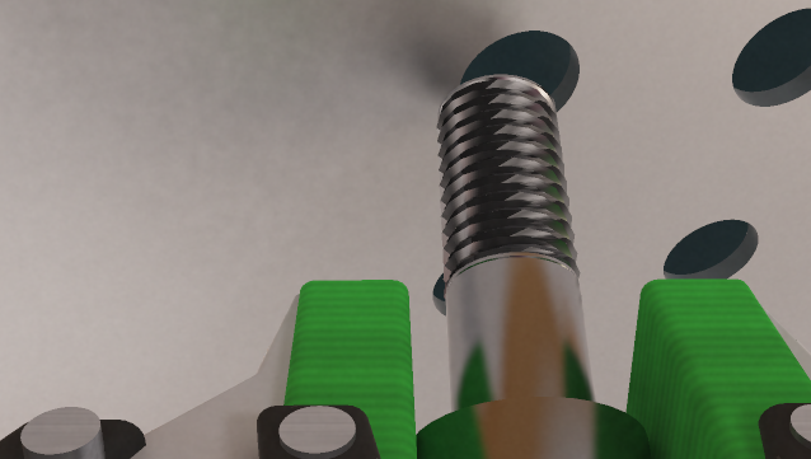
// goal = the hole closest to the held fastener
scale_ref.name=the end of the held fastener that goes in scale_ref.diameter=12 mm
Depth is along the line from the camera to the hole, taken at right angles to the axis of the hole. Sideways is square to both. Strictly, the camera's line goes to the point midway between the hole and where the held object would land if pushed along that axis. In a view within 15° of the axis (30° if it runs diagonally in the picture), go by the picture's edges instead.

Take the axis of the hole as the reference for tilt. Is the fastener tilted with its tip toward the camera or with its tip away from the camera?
It's tilted 2.8° with its tip toward the camera.
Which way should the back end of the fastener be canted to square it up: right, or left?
It should be canted right.
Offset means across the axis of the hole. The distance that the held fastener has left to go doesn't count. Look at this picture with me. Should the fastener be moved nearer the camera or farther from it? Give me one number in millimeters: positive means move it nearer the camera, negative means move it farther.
-2 mm
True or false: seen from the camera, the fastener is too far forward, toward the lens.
True
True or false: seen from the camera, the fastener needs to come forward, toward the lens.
False
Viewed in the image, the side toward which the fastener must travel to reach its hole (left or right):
Right
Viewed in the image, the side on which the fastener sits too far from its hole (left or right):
Left
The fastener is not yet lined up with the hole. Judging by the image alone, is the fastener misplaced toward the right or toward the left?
Toward the left
